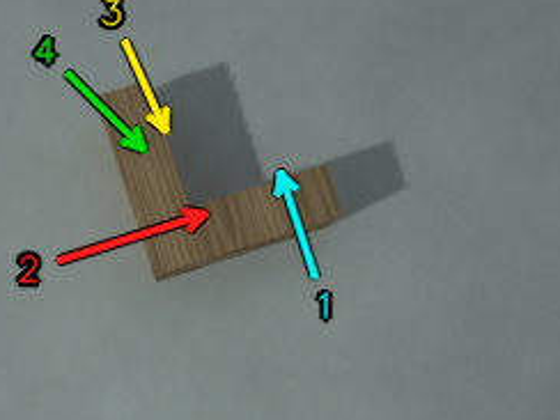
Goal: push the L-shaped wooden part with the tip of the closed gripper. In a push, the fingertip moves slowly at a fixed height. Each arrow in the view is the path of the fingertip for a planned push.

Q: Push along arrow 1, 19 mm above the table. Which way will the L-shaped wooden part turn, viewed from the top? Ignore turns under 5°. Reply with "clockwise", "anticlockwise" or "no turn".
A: anticlockwise

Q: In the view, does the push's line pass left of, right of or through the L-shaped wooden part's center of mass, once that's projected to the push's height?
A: Right of it

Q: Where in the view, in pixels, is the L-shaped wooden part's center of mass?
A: (199, 199)

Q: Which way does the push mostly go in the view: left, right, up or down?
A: up

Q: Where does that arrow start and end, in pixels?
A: From (314, 275) to (280, 173)
